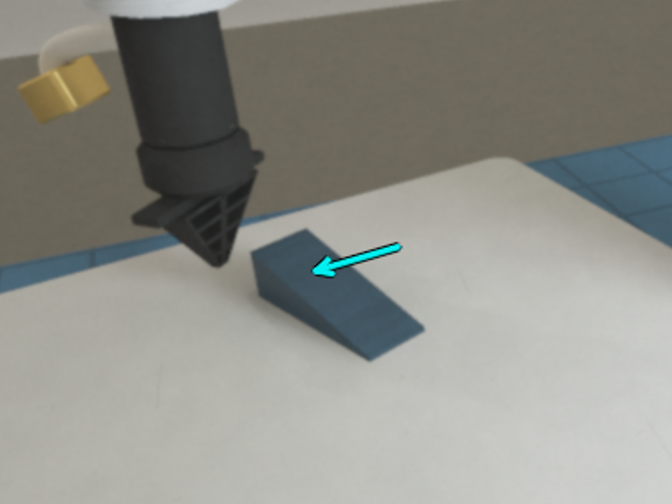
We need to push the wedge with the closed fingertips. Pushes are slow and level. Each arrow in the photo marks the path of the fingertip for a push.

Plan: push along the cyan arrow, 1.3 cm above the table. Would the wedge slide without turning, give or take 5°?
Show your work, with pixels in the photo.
The push goes from (397, 247) to (316, 270).
In the photo, it goes mostly left.
The center of mass is at (321, 289). Projected to the push's height, it's at (320, 284).
The push's line passes above the center of mass.
Pushing left, above the center of mass, turns it counterclockwise.
Answer: No
